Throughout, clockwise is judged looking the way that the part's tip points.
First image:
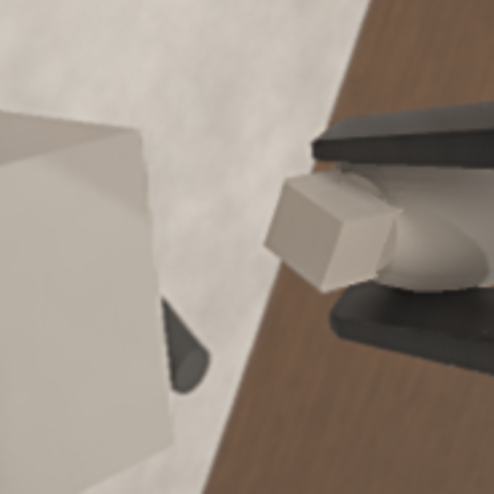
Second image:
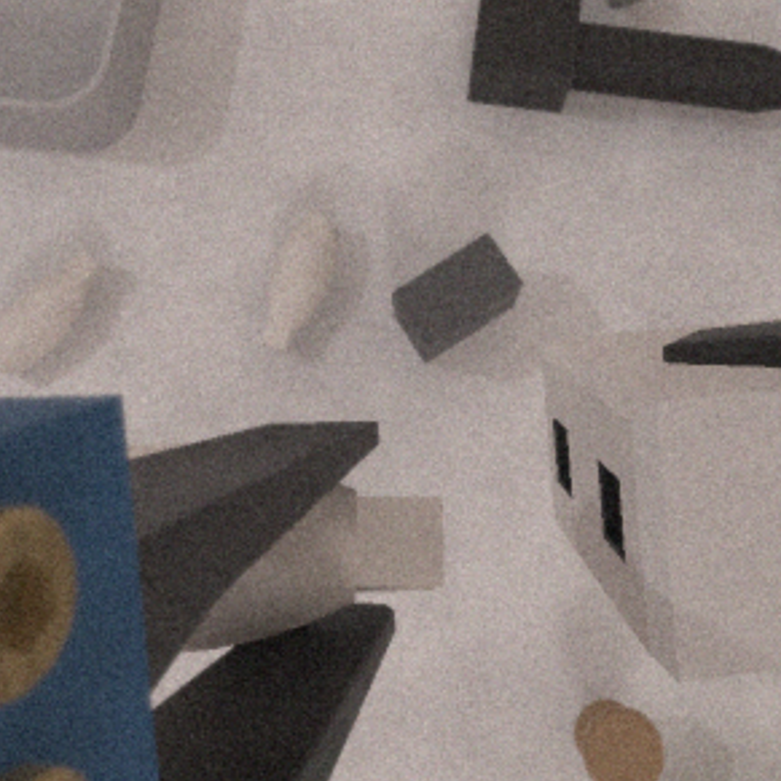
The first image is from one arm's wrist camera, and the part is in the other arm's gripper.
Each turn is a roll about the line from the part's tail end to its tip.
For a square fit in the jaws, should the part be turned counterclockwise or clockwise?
Clockwise

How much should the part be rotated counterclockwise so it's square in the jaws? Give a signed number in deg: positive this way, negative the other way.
-24
